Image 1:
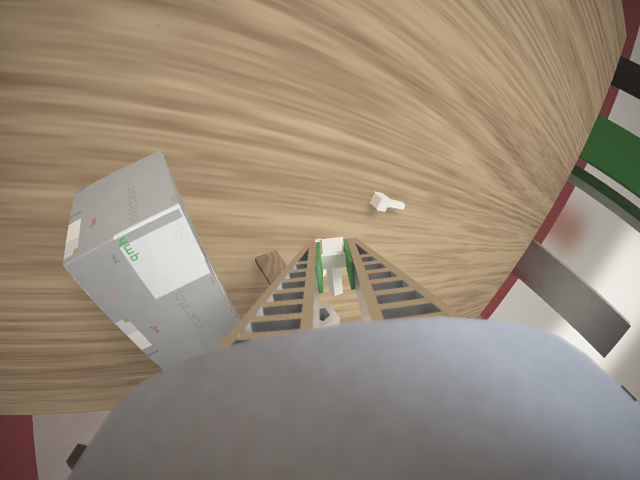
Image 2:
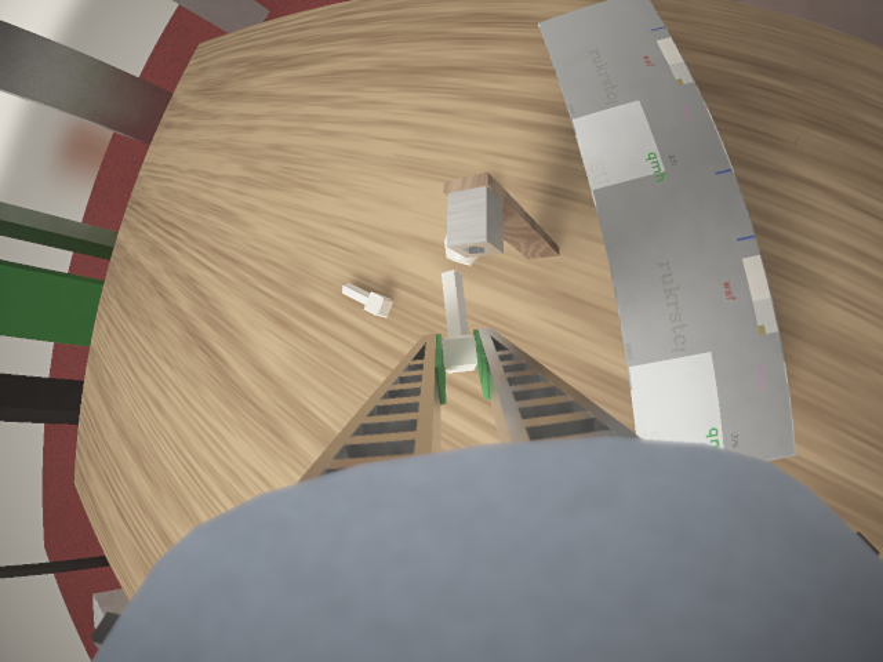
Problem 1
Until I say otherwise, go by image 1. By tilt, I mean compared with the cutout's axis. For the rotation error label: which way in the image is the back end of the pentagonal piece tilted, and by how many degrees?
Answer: Left, 7°
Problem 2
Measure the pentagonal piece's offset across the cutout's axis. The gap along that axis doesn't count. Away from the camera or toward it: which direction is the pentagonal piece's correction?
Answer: Toward the camera.
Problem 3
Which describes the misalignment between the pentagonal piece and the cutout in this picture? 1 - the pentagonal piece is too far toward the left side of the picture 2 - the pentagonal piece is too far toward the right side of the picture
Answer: 2
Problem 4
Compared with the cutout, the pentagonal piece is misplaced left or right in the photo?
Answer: Right
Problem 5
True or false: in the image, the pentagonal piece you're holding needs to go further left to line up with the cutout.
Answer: True
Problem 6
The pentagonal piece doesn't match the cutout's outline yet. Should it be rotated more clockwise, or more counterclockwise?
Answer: It should be rotated more counterclockwise.
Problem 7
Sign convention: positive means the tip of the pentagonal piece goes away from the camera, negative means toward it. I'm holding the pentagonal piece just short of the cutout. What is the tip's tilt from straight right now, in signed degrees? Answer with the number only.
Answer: 5
